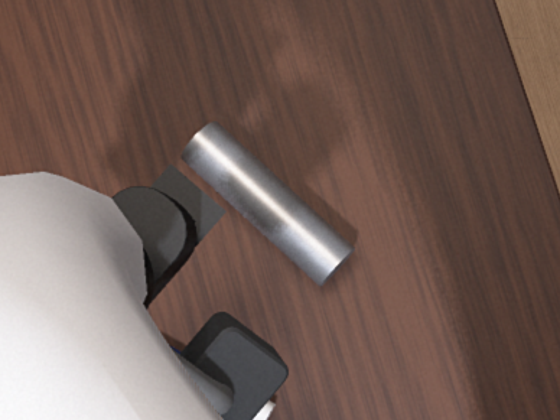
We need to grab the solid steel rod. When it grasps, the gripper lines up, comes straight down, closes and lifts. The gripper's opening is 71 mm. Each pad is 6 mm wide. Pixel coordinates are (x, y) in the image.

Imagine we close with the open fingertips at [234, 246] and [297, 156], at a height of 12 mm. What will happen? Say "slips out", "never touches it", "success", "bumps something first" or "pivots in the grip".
success
